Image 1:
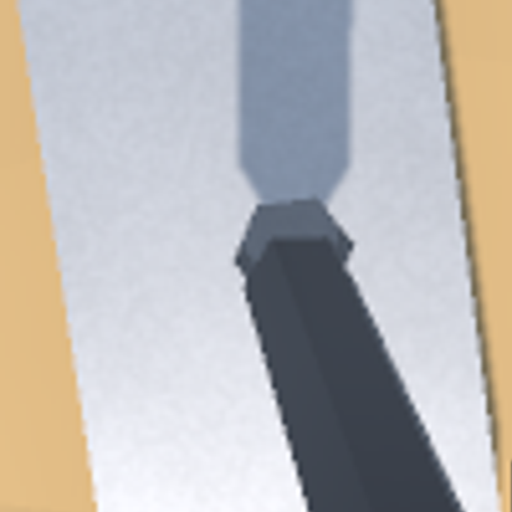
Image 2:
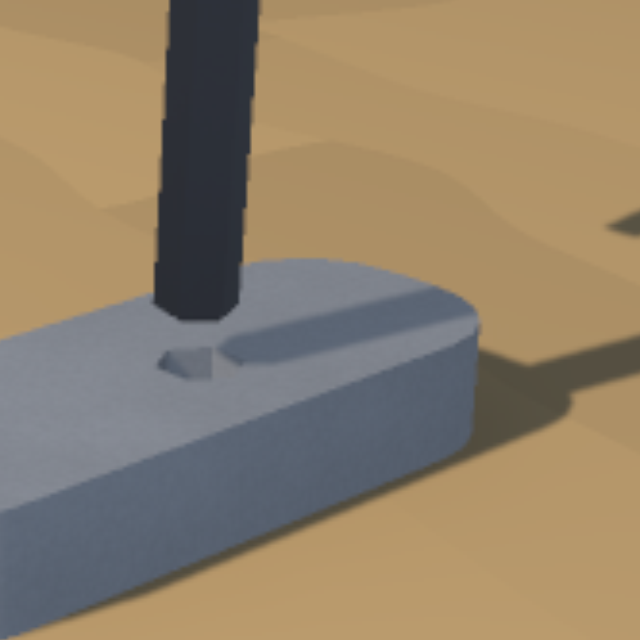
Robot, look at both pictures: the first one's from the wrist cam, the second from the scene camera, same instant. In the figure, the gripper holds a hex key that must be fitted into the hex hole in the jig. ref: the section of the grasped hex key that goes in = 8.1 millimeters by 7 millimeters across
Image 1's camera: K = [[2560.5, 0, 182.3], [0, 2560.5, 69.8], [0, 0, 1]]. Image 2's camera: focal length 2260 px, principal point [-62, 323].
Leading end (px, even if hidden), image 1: [299, 283]
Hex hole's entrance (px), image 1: [293, 253]
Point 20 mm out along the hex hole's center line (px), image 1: [307, 324]
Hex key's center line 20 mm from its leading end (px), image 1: [328, 359]
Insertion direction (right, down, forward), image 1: [0.00, -0.16, 0.99]
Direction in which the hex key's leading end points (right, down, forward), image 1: [-0.05, -0.16, 0.99]
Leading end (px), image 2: [195, 308]
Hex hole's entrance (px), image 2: [200, 363]
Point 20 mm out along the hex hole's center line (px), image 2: [206, 160]
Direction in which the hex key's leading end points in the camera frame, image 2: [-0.01, 0.92, 0.39]
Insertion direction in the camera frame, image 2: [0.01, 0.93, 0.36]
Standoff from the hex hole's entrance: 5.7 mm
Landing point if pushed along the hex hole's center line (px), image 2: [194, 365]
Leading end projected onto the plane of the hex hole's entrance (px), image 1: [295, 264]

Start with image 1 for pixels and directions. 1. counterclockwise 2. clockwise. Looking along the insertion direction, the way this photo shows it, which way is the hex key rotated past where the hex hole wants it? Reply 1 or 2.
2

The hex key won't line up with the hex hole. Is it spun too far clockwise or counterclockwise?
It's spun 8.3° too far clockwise.

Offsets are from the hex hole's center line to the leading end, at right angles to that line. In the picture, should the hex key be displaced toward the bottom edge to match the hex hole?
No
